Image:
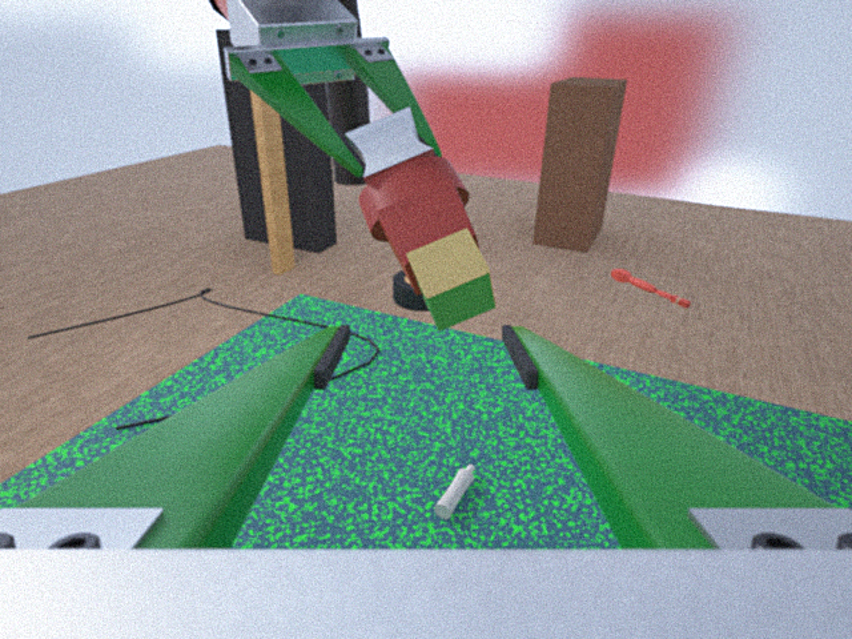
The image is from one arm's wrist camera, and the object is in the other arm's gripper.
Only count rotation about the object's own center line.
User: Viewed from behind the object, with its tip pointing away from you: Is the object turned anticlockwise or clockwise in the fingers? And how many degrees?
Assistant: clockwise, 23 degrees

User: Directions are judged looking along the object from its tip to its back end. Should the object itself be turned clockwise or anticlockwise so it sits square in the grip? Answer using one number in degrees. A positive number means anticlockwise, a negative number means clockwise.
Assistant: -23

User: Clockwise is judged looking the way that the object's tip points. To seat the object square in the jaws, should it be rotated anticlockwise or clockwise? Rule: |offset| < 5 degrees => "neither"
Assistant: anticlockwise

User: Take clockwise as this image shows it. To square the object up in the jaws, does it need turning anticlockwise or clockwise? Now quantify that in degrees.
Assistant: clockwise, 23 degrees
